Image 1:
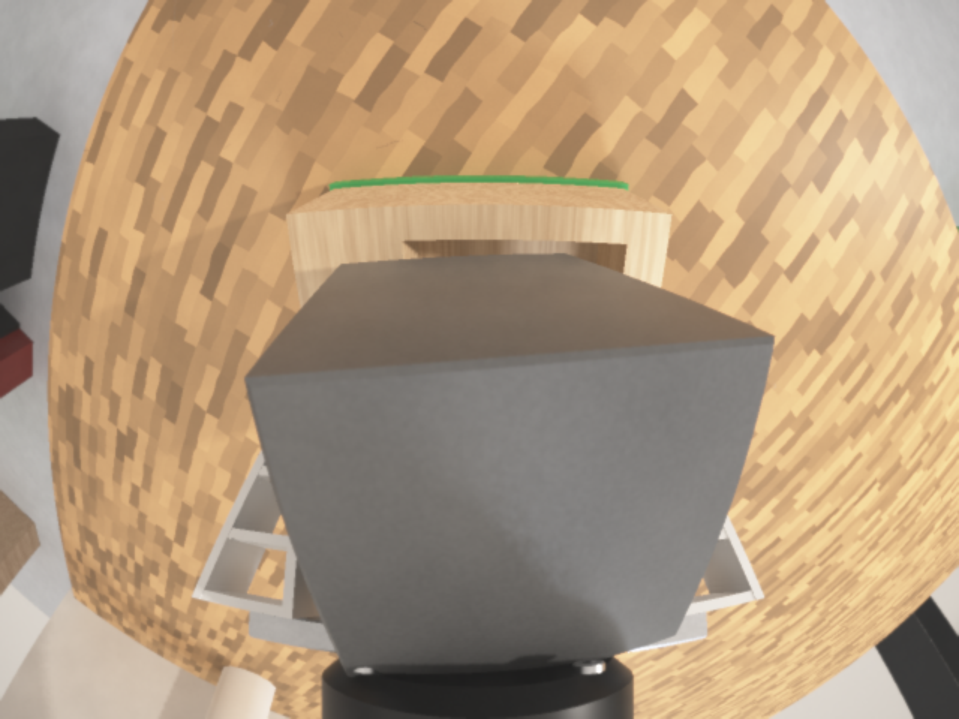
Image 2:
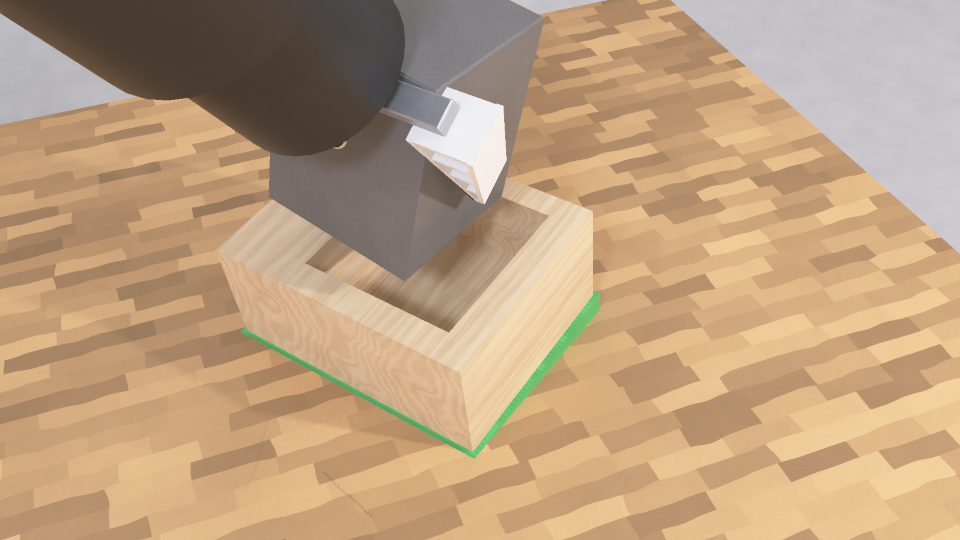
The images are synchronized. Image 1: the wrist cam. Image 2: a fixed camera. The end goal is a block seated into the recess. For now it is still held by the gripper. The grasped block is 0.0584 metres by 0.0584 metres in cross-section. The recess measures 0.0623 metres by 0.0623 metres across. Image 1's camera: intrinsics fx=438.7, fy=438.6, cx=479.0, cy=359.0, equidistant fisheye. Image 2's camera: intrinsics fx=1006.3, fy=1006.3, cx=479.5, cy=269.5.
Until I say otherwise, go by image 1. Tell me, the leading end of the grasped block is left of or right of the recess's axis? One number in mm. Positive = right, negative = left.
-15.6
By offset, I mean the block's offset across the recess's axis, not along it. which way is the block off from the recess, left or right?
left
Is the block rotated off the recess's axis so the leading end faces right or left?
Left
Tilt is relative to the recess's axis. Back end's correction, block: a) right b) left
b
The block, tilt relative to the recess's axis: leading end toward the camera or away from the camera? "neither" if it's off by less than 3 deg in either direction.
Away
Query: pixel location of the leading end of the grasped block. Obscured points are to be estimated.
(459, 363)
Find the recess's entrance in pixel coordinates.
(513, 341)
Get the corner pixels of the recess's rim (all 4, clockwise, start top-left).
(401, 240), (627, 244), (599, 421), (417, 423)
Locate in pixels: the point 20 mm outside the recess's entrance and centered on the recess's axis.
(518, 378)
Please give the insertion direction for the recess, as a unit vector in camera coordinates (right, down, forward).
[0.00, -0.51, 0.86]
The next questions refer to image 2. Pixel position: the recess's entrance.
(428, 239)
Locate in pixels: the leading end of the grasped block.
(388, 198)
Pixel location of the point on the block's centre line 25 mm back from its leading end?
(396, 142)
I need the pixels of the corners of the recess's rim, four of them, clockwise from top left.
(305, 263), (410, 160), (549, 215), (448, 332)
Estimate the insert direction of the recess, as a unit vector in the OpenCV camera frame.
[0.08, 0.68, 0.73]
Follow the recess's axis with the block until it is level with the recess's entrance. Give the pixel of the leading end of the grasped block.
(393, 223)
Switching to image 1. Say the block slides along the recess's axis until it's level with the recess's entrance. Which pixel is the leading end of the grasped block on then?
(460, 341)
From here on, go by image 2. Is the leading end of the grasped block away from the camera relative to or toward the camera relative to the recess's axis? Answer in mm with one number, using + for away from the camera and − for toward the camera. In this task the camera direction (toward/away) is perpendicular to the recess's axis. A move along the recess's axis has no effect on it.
10.9
